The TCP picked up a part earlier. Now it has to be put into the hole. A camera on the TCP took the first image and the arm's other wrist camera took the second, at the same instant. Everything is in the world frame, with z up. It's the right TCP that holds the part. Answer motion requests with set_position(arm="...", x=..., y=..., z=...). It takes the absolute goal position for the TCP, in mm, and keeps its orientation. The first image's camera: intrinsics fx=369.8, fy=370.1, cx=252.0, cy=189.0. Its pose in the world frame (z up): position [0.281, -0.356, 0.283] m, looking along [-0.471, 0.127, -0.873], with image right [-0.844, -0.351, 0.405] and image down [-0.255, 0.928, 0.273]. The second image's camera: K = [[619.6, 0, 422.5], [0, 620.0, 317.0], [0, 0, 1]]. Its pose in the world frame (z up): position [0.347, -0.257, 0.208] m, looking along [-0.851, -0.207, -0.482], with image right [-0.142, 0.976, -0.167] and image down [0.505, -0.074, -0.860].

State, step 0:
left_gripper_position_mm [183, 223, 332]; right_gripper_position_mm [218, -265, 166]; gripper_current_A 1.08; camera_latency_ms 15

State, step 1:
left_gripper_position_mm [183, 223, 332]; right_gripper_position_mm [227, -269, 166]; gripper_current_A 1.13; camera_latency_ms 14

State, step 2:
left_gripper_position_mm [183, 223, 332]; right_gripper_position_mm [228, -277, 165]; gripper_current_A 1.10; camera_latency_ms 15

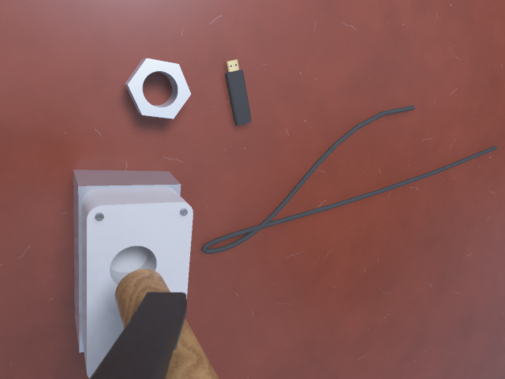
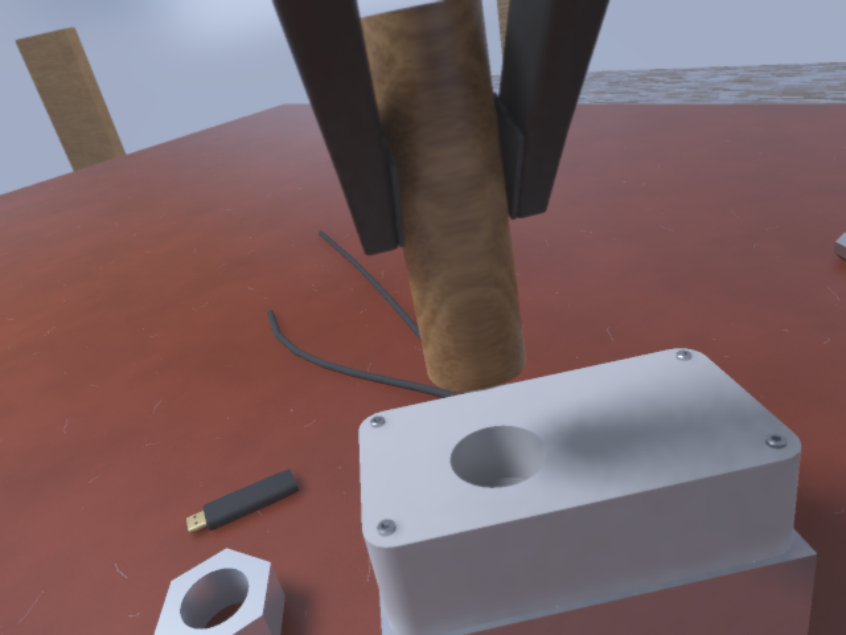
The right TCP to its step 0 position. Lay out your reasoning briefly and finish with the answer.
Now at [228, -277, 165]
Move by [-10, 12, 1]
x: 228 - 10 = 218
y: -277 + 12 = -265
z: 165 + 1 = 166
Final answer: set_position(arm="right", x=218, y=-265, z=166)

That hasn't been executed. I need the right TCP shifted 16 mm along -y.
set_position(arm="right", x=228, y=-293, z=165)

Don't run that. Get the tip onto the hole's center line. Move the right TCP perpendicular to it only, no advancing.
set_position(arm="right", x=225, y=-276, z=165)

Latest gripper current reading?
1.10 A
